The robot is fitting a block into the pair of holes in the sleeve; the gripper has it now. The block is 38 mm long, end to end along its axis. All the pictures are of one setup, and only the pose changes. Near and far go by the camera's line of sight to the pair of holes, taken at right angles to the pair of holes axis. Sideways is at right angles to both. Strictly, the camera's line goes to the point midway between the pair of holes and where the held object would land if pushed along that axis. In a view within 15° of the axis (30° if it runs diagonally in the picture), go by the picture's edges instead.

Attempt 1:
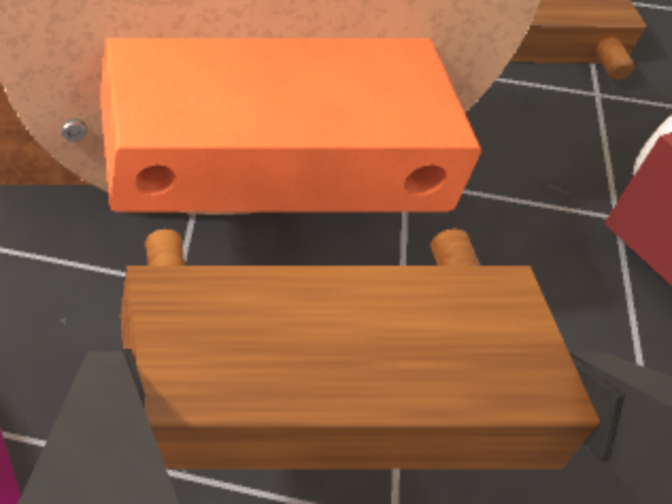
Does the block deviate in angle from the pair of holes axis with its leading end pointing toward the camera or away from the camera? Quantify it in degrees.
0 degrees
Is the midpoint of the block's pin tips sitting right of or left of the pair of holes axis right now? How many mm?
0.0 mm

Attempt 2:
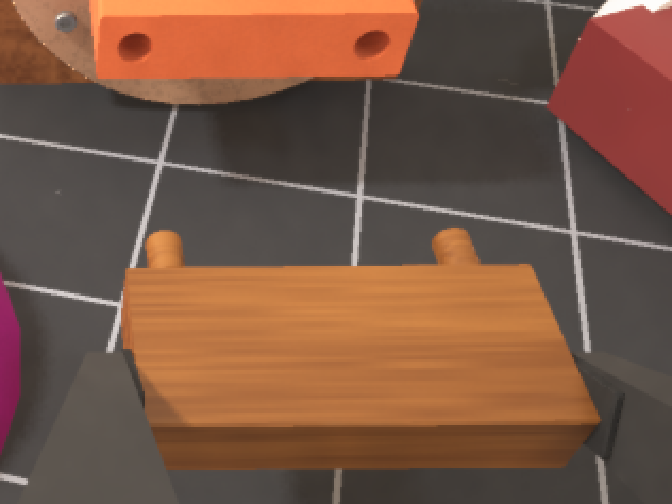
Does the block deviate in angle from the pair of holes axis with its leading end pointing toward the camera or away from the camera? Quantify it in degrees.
0 degrees
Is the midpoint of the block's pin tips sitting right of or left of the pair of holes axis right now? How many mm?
Right, 0.4 mm
